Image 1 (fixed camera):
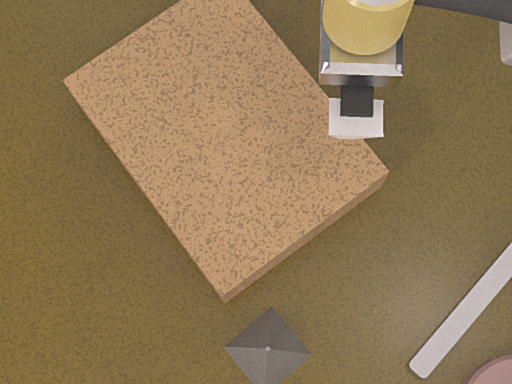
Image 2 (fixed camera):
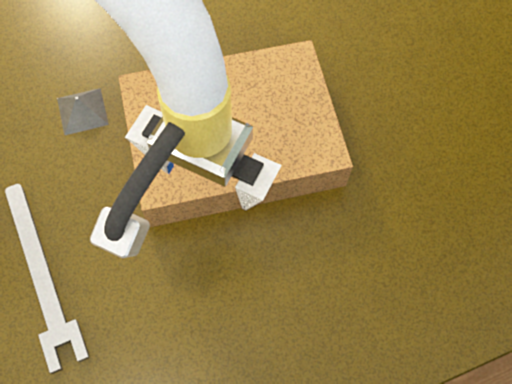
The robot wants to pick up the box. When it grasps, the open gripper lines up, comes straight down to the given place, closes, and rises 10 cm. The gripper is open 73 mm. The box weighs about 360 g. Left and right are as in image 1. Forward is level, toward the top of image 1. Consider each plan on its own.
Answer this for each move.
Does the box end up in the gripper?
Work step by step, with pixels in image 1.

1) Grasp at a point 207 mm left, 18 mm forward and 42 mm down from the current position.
Open fingertips: [68, 130] and [77, 41]
Their height above the table: 38 mm
Way in: clear.
The fingers overlap it by 7 mm from their tips.
They meet a corner or a slope.
That's too steep for friction to hold.
Answer: No

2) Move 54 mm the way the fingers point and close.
Open fingertips: [338, 155] and [340, 67]
Their height above the table: 27 mm
Way in: a finger hits the box at [346, 149].
Answer: No
